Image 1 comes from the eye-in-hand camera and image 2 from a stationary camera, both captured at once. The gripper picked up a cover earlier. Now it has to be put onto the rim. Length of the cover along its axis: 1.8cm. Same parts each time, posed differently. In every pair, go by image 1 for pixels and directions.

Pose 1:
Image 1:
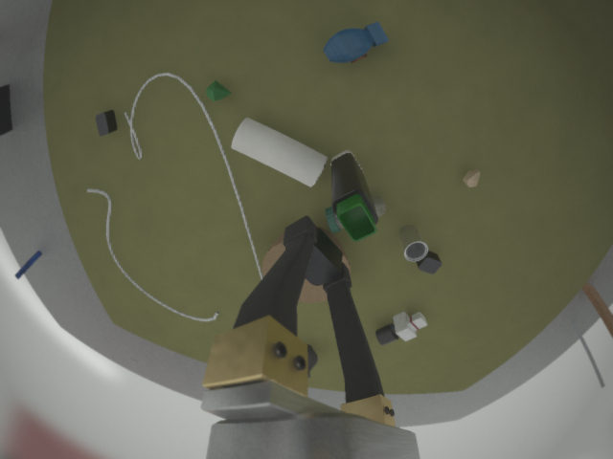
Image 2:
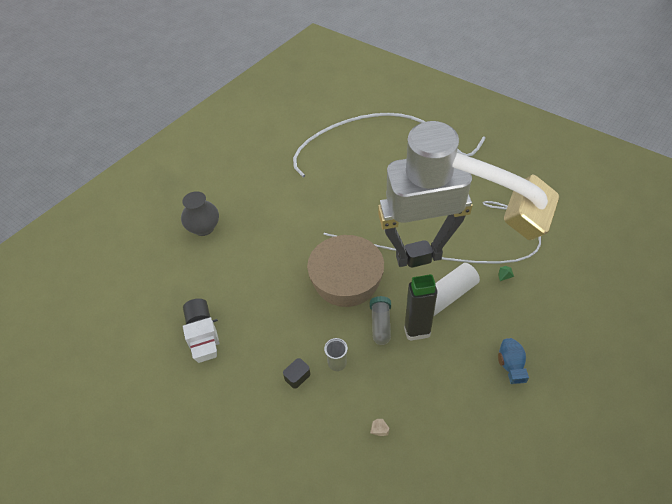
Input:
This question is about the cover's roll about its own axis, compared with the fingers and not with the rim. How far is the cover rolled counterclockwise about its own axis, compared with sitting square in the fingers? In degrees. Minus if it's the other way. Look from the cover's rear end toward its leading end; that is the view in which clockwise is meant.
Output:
8

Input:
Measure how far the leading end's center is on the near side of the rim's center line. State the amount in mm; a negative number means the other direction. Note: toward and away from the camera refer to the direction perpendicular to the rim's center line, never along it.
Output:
-14.0

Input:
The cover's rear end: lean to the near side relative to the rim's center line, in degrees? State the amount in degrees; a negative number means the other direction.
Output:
-1

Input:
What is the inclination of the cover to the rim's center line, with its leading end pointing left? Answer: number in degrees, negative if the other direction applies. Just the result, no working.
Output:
-7
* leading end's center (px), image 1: (318, 248)
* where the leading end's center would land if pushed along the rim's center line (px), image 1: (318, 242)
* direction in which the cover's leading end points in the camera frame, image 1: [0.21, -0.57, 0.79]
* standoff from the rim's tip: 6.1 mm

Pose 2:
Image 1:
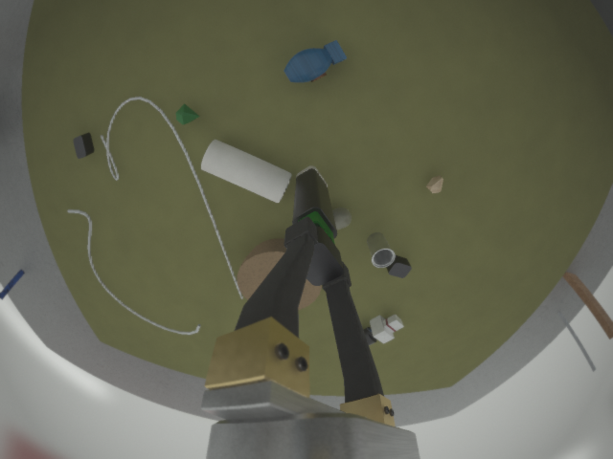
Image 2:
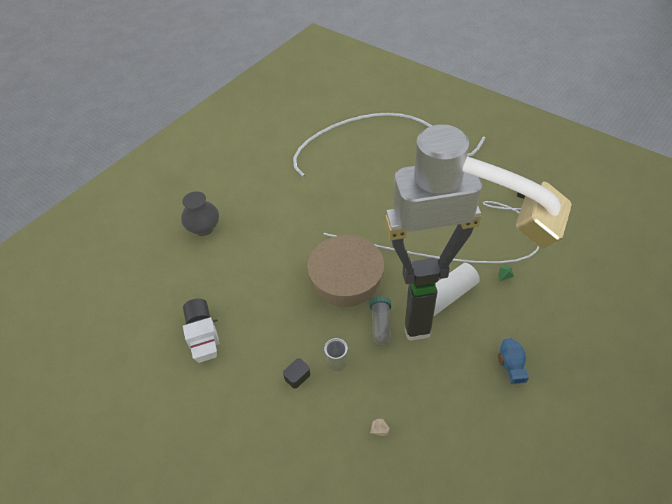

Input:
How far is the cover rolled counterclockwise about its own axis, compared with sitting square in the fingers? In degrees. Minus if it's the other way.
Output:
0

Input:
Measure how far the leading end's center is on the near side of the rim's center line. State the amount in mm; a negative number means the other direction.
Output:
0.0

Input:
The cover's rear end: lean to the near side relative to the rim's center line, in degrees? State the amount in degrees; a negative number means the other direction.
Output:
0

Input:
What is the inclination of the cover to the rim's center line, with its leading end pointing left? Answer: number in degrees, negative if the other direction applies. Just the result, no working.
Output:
0
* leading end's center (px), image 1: (316, 248)
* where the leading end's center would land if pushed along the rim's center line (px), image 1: (316, 239)
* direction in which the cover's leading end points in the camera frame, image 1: [0.00, -0.53, 0.85]
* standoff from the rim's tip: 10.8 mm

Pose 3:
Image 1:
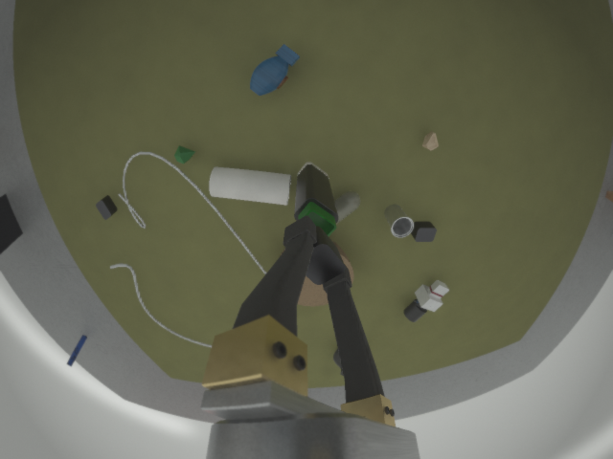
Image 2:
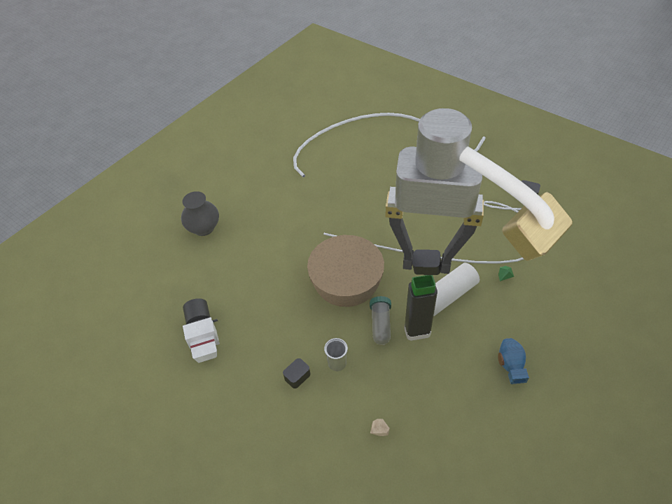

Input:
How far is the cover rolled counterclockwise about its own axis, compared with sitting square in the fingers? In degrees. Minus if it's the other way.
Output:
0

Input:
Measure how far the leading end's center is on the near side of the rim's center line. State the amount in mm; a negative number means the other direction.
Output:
0.8

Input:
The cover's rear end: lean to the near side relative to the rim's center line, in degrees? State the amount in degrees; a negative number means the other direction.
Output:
-5

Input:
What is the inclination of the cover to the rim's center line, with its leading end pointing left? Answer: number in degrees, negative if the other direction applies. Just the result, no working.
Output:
10
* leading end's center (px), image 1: (314, 247)
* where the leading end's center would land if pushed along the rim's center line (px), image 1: (313, 225)
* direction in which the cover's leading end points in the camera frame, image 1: [-0.17, -0.58, 0.80]
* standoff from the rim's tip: 27.5 mm

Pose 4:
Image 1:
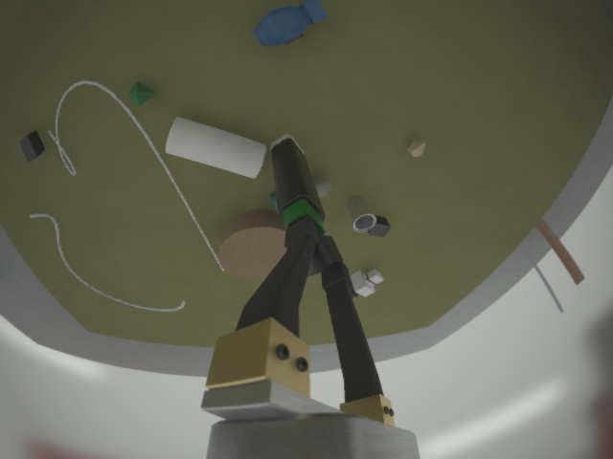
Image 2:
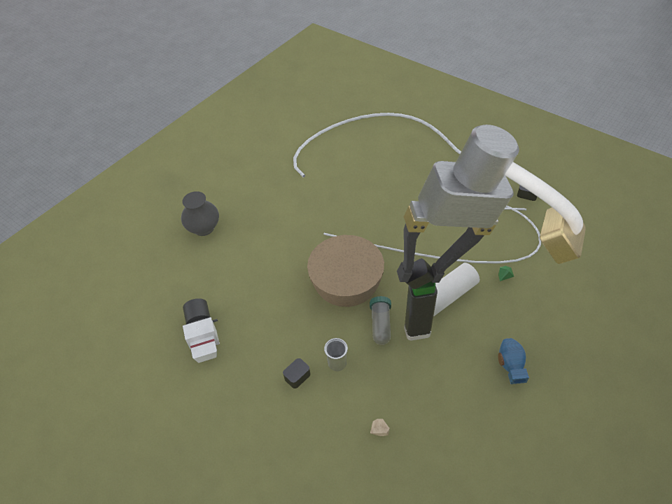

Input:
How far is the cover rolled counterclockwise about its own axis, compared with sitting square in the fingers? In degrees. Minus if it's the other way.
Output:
0

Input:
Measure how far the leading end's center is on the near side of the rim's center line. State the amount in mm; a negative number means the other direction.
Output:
-3.4

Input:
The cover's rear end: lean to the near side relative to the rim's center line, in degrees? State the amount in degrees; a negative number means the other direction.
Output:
-30

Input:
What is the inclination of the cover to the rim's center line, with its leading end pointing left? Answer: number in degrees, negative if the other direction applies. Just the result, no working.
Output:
12
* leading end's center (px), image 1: (311, 243)
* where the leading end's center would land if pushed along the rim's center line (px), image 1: (309, 231)
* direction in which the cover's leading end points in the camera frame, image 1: [-0.42, -0.88, 0.23]
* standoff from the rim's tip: 10.5 mm

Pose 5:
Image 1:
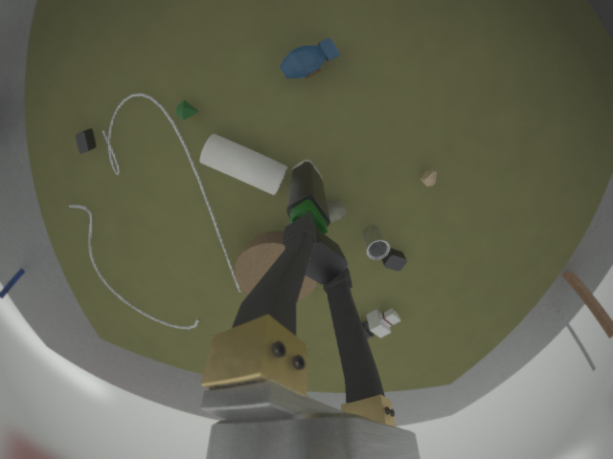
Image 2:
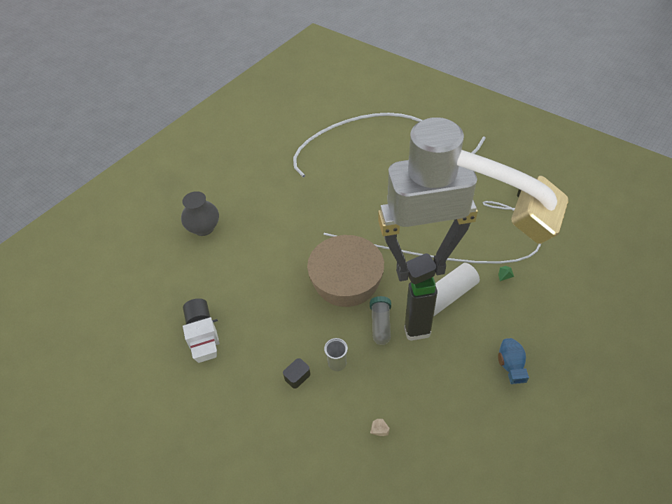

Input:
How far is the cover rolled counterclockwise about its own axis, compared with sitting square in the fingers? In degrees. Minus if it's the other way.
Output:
13

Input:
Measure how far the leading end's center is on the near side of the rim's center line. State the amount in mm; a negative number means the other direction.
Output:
-4.6

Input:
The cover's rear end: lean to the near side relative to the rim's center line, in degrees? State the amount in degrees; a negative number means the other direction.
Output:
1

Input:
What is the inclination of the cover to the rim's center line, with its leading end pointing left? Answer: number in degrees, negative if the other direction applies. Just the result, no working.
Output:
10
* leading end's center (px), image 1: (315, 248)
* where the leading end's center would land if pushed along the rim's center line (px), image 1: (314, 230)
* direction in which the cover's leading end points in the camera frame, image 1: [-0.18, -0.51, 0.84]
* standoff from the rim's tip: 21.0 mm
